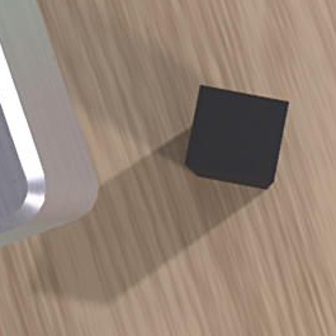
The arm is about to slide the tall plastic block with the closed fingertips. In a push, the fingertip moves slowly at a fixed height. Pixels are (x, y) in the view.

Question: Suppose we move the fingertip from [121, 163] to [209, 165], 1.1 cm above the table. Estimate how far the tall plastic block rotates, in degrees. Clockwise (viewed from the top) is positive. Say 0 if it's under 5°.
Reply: -14
